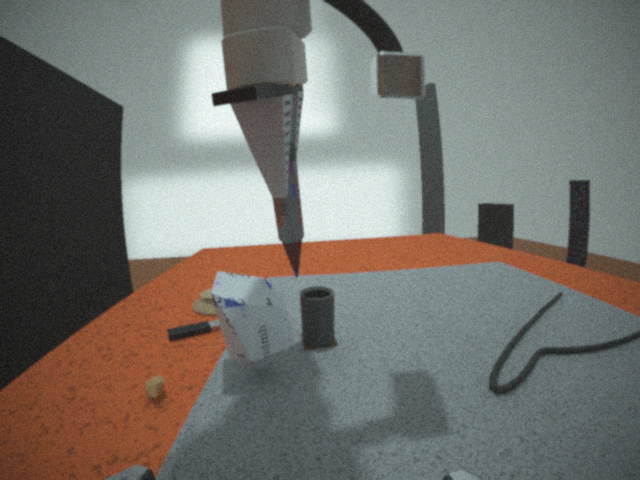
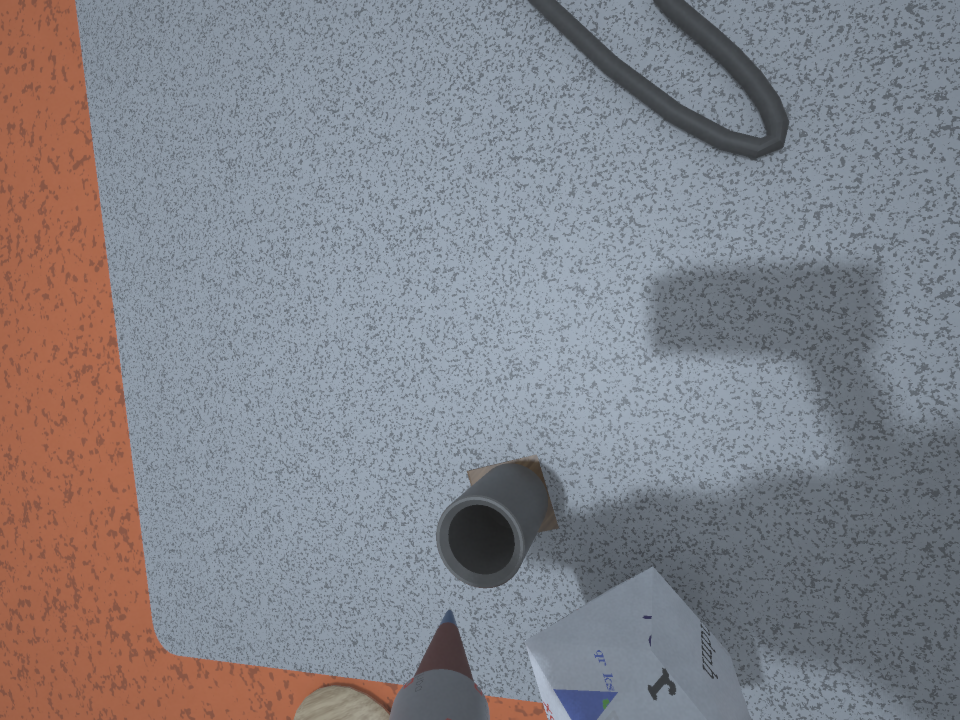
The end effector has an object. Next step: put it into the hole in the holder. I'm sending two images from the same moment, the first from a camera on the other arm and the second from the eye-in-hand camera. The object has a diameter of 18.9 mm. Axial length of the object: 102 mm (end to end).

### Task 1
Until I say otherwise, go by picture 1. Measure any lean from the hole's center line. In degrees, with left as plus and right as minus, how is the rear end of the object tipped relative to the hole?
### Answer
+3°
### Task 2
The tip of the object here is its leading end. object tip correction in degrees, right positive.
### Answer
-3
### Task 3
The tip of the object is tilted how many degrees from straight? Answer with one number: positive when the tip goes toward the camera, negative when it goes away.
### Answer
-18°
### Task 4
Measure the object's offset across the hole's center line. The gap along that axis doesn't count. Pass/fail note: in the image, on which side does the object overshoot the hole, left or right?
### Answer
Left
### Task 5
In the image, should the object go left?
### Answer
No
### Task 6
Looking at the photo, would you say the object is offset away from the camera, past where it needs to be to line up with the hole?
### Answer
Yes
